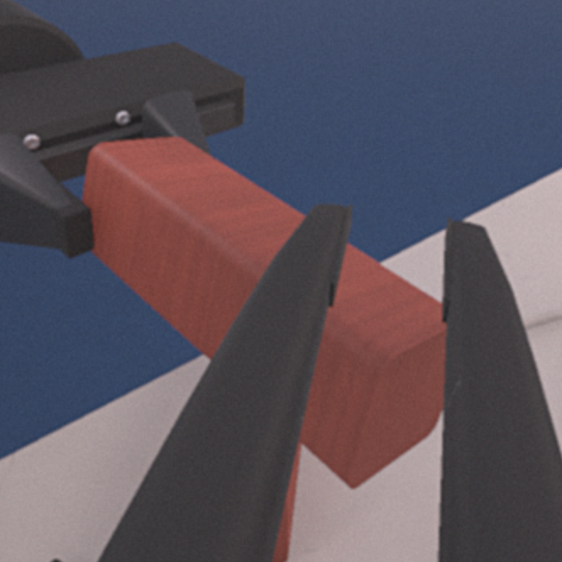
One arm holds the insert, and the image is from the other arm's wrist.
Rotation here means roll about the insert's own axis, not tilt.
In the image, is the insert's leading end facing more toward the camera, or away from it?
Toward

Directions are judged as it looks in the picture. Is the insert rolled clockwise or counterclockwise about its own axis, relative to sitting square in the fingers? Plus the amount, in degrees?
Clockwise, 13°

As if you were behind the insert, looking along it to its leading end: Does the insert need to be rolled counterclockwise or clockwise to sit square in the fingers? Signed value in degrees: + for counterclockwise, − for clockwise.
-13
